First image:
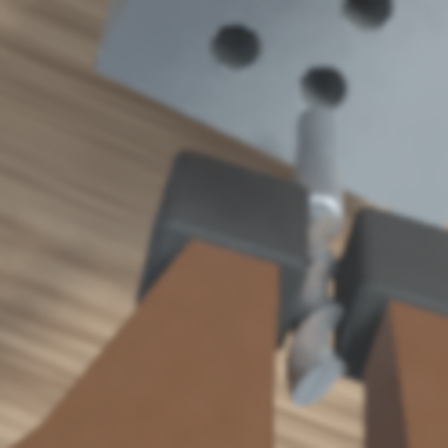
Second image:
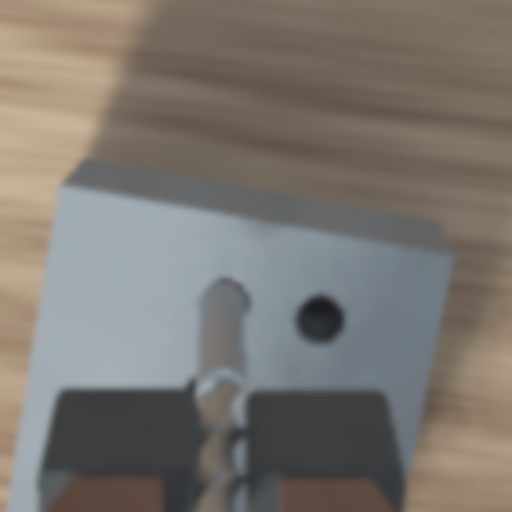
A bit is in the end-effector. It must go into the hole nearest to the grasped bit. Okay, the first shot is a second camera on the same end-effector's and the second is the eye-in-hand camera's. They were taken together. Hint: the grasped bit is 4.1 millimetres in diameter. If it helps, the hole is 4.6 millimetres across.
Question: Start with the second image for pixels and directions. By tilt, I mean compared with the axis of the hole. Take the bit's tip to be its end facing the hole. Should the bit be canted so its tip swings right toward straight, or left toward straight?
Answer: Right
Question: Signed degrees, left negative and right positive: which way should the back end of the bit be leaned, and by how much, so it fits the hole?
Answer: -2.4°
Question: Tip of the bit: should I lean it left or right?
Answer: Right.
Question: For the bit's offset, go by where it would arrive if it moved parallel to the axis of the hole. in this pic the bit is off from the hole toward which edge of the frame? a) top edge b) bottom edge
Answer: a
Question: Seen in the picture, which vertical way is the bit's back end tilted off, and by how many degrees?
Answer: Down, 5.9°
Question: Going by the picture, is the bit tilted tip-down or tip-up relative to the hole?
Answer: tip-up
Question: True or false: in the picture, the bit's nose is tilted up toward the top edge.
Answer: True
